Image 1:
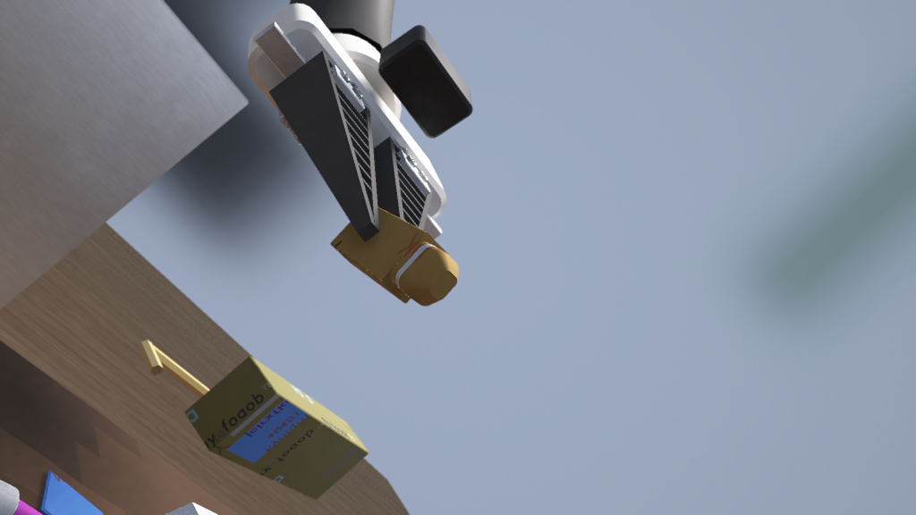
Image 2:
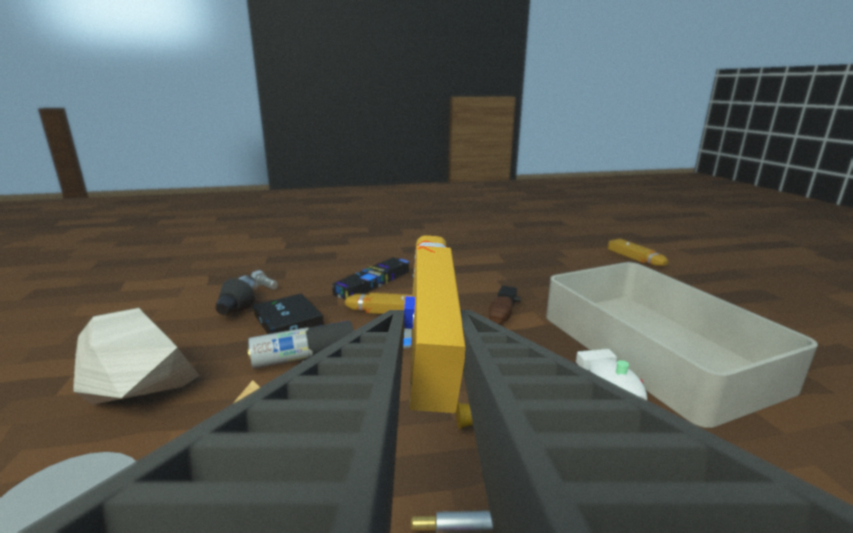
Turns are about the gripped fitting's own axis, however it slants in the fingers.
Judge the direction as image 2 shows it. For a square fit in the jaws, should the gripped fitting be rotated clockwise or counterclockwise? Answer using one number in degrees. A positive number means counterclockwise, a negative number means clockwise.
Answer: 5.0
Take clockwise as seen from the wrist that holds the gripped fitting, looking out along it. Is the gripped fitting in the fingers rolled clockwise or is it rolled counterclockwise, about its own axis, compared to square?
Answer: clockwise
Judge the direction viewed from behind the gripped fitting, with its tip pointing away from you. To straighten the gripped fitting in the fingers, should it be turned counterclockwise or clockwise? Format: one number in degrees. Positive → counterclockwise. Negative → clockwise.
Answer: 5.0
